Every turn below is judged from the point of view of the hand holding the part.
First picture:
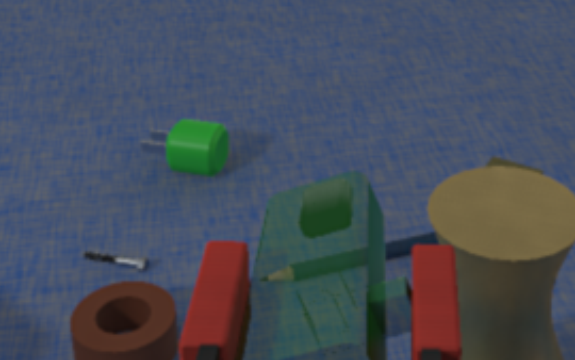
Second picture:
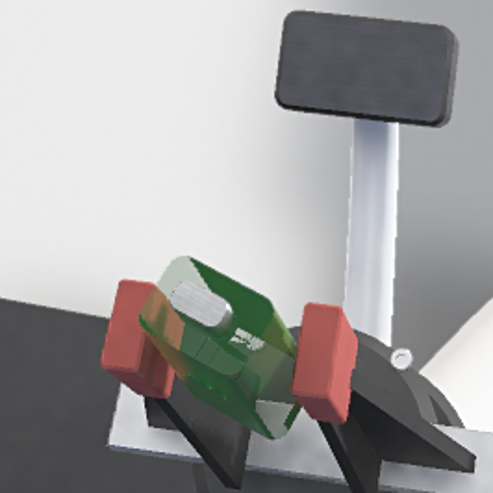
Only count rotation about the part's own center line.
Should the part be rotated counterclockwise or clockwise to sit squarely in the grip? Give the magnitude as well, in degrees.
clockwise, 20°
